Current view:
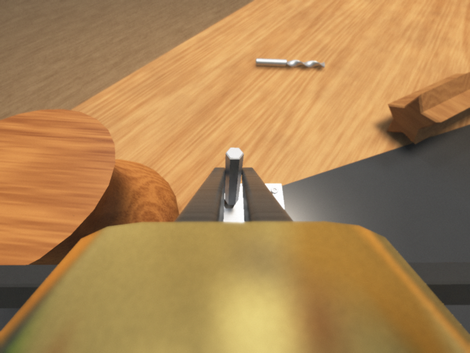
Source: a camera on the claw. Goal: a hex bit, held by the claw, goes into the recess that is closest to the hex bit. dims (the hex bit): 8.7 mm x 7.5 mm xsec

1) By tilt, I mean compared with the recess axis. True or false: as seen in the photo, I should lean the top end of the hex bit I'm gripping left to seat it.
True
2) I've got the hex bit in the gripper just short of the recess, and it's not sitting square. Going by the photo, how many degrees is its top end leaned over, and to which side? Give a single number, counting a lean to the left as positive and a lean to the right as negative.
-3°
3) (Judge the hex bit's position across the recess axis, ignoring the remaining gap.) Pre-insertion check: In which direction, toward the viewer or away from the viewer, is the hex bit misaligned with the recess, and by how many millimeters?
Toward the viewer, 2.0 mm
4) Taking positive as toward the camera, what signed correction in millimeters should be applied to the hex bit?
-2.0 mm
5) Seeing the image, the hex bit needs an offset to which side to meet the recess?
The left
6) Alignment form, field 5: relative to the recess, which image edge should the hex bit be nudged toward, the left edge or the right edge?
Left edge
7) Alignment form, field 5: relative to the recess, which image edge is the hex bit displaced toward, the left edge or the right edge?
Right edge
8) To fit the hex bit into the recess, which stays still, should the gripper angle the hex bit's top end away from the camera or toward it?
Angle the top end 7 degrees toward the camera.
